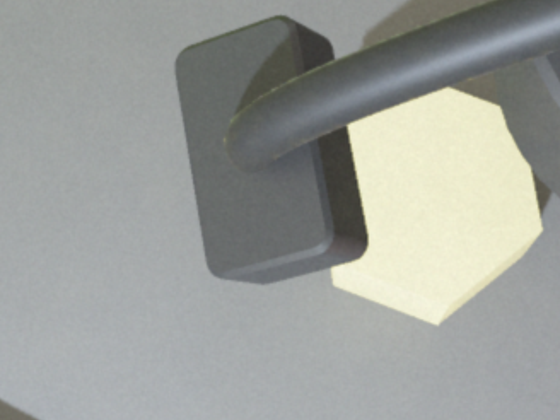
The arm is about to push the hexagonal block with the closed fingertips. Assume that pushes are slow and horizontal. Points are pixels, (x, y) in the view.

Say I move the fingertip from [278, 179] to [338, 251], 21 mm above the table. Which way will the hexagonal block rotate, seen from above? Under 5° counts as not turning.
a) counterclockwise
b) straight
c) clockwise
a
